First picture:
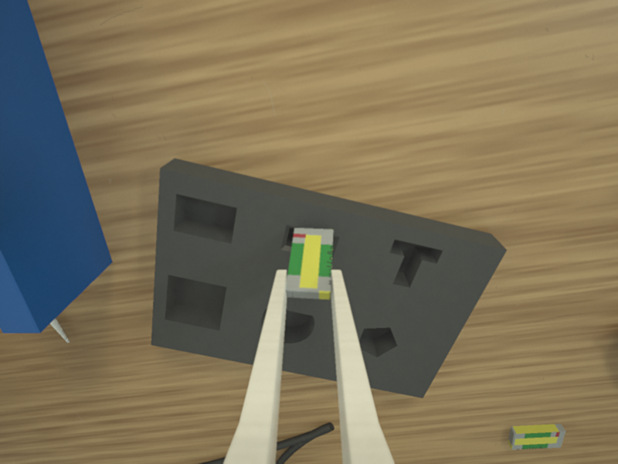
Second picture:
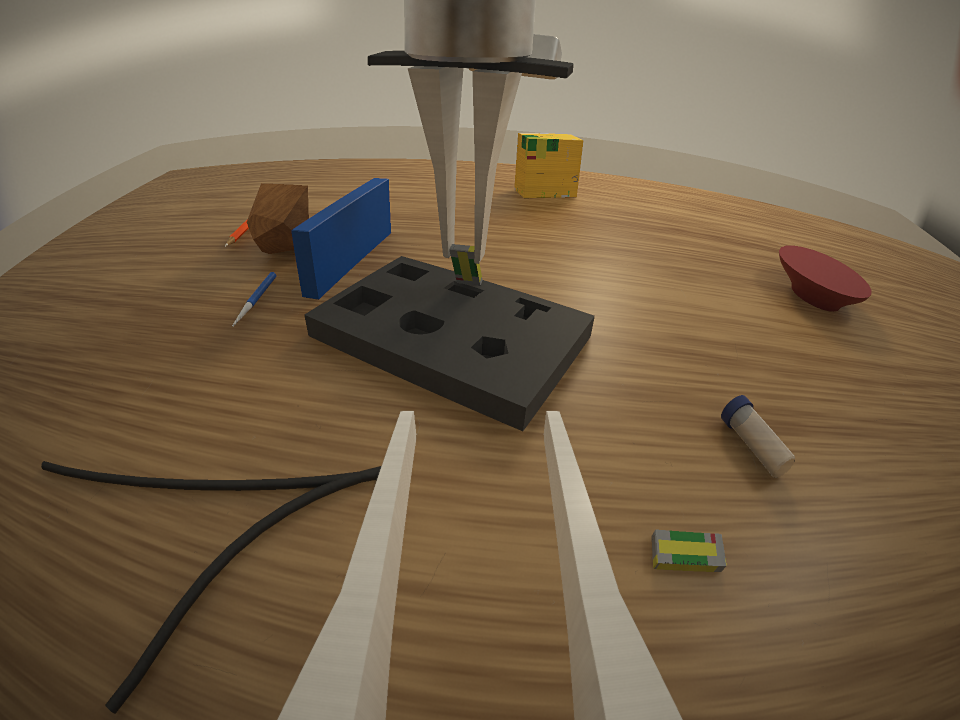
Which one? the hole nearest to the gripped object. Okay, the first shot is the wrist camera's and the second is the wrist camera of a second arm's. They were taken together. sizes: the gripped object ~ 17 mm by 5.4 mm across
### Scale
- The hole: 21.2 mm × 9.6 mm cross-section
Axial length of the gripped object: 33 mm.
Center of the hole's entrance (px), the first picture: [309, 243]
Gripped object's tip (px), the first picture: [314, 232]
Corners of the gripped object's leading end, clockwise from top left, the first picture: [295, 227], [332, 229], [331, 236], [296, 234]
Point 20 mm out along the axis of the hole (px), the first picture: [308, 266]
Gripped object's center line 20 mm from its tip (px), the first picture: [310, 268]
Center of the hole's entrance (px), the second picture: [463, 289]
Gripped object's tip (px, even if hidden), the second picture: [469, 282]
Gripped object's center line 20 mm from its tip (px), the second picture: [465, 261]
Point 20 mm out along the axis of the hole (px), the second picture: [464, 262]
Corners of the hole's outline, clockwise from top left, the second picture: [446, 287], [454, 282], [480, 290], [473, 296]
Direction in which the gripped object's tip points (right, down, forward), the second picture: [0.12, 0.55, 0.83]
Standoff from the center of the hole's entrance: 2 mm
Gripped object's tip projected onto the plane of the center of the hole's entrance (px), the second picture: [469, 285]
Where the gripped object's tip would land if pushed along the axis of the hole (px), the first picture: [314, 229]

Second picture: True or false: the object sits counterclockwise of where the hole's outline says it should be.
True.

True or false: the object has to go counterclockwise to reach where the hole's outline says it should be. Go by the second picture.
False.

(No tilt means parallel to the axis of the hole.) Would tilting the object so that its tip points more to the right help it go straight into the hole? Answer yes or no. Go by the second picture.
no

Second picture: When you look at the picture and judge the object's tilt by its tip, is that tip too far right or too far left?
The tip is too far right.

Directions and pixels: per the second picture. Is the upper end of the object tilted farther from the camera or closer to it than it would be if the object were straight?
closer

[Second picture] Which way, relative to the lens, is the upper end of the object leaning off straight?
Toward the lens

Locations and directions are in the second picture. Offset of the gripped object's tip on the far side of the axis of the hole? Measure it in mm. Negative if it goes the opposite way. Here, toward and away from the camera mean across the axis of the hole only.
6

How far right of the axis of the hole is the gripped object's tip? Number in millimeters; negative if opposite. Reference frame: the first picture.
2

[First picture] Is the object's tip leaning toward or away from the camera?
It's leaning toward the camera.

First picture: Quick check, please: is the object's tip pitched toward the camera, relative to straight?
Yes
